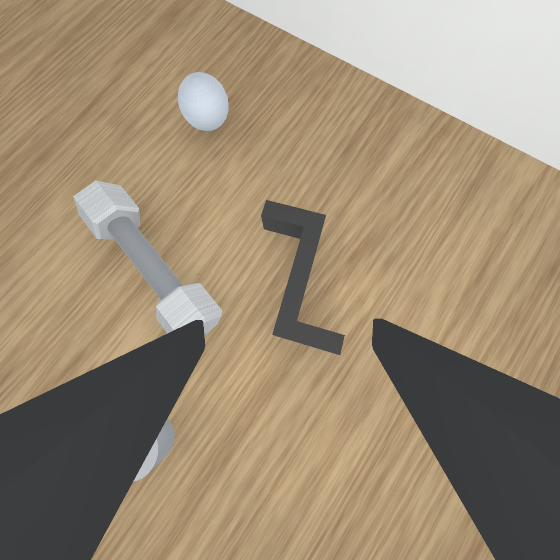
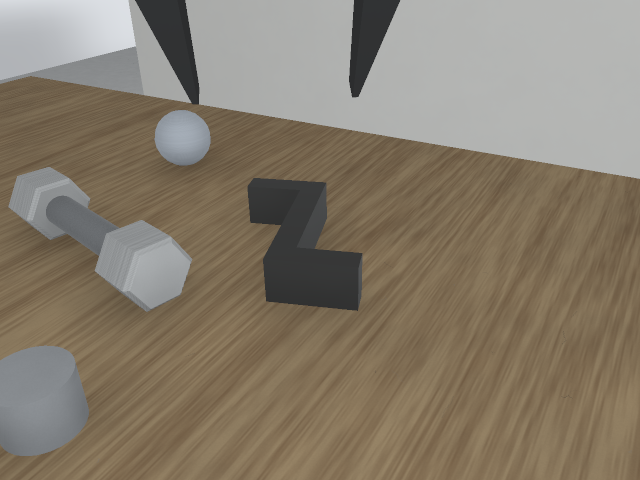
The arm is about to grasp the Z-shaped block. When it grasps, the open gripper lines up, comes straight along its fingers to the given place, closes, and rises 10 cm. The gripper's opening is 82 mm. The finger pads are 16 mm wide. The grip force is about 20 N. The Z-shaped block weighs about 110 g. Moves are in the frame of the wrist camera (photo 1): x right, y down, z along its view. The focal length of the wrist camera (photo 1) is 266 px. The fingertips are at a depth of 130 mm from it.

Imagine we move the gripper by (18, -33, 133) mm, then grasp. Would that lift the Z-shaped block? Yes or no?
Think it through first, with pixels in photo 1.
Open fingertips: (260, 273) and (343, 271)
Their height above the table: 15 mm
Way in: clear.
The fingers overlap it by 23 mm from their tips.
Width at the pads: 24 mm
Once gripped, the pads press on it head-on.
Weight: about 110 g
Center of mass: (299, 276)
The pads can hold that.
Answer: Yes

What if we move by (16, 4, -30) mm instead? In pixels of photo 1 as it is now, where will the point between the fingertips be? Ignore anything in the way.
(333, 360)

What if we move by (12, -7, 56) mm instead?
(302, 307)

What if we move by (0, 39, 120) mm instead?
(283, 349)

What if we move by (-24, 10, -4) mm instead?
(236, 355)

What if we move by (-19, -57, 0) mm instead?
(249, 215)

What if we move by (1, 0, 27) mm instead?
(288, 324)

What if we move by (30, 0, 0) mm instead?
(348, 333)

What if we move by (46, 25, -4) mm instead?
(385, 387)
